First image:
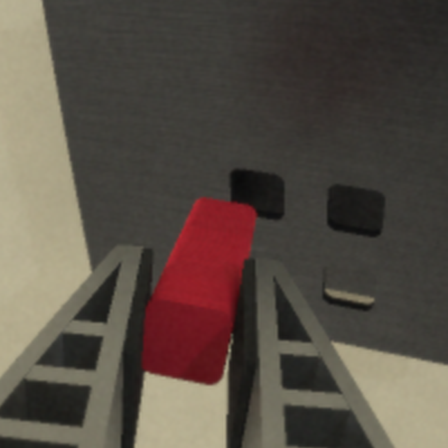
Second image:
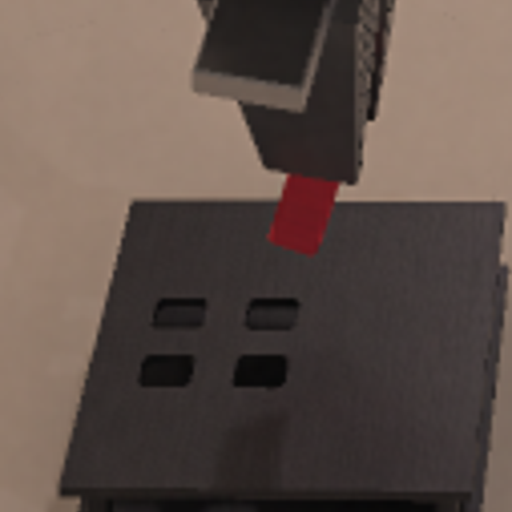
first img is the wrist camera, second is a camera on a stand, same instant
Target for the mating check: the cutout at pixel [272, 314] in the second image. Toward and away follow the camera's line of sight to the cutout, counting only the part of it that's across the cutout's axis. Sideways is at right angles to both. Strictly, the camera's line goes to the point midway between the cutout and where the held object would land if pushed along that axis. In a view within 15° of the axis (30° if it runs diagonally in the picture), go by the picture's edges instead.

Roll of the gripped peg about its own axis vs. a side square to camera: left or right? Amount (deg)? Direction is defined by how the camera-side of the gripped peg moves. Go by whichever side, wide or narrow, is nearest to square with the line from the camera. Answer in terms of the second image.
Can't tell exactly from this view: probably between 27 degrees left and 4 degrees right. I'd look again from closer, or from another side.
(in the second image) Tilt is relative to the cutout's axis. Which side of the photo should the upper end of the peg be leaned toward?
The left.
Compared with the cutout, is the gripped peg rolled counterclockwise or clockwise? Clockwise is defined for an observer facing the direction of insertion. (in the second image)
Clockwise
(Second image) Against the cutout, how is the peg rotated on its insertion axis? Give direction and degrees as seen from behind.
Clockwise 8°
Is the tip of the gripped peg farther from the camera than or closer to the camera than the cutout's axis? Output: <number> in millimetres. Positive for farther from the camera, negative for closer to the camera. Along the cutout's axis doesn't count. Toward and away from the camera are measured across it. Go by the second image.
-1.5
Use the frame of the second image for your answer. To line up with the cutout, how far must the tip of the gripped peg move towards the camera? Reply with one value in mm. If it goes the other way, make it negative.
-1.5
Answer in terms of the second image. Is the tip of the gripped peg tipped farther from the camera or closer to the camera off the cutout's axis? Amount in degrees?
Farther, 16 degrees
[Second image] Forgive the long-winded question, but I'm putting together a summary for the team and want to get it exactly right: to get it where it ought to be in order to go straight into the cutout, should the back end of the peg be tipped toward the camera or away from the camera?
Away
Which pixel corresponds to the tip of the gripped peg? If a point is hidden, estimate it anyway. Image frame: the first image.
[221, 230]
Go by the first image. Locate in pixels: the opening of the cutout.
[257, 194]
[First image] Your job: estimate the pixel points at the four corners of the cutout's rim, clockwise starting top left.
[229, 167], [284, 175], [284, 221], [231, 213]
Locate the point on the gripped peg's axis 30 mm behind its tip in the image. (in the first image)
[192, 319]
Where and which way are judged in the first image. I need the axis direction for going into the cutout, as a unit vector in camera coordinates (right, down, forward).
[0.33, -0.66, 0.67]
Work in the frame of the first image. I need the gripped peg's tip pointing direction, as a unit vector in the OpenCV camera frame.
[0.13, -0.44, 0.89]
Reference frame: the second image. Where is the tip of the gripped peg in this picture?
[297, 231]
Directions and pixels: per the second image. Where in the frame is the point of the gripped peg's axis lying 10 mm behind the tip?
[308, 197]
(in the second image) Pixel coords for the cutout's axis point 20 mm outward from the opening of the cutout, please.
[263, 227]
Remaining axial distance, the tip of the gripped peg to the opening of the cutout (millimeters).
19.5 mm
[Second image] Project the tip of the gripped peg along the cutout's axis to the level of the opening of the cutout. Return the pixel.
[305, 315]
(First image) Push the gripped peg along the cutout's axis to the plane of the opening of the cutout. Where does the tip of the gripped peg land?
[258, 164]
